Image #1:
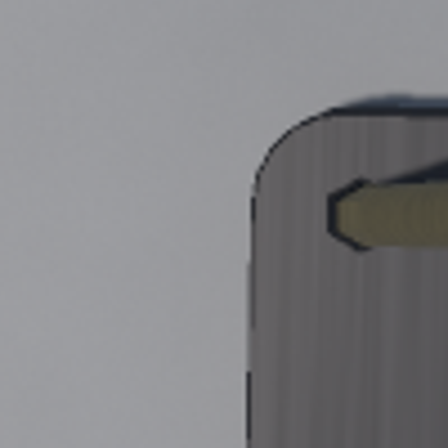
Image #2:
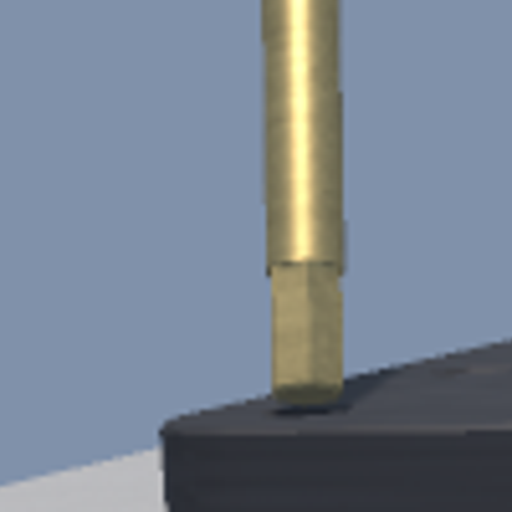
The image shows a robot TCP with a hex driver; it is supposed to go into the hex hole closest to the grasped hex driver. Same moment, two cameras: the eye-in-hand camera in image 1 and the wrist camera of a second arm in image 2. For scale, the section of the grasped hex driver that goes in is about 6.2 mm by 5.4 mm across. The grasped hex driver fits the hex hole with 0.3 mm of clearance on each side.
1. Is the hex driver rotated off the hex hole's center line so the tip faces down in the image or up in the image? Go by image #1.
down
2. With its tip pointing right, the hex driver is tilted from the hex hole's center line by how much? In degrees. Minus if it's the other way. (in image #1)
-20
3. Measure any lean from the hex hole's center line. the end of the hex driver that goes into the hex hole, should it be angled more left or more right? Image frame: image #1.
right
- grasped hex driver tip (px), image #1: (363, 216)
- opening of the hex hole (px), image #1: (361, 215)
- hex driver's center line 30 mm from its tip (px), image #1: (442, 215)
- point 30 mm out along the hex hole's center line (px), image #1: (324, 253)
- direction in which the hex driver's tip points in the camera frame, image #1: [-0.28, 0.00, 0.96]
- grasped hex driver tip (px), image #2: (307, 396)
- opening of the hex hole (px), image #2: (307, 411)
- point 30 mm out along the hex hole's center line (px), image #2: (280, 15)
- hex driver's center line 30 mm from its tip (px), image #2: (301, 29)
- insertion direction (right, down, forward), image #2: [0.06, 0.98, 0.20]
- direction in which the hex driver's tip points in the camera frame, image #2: [0.02, 0.99, -0.17]
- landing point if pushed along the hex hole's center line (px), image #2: (308, 410)
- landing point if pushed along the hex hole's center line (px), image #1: (364, 215)
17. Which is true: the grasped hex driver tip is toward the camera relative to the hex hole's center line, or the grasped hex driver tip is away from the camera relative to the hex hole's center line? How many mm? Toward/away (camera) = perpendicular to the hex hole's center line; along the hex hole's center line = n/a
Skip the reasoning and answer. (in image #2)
away, 0.3 mm
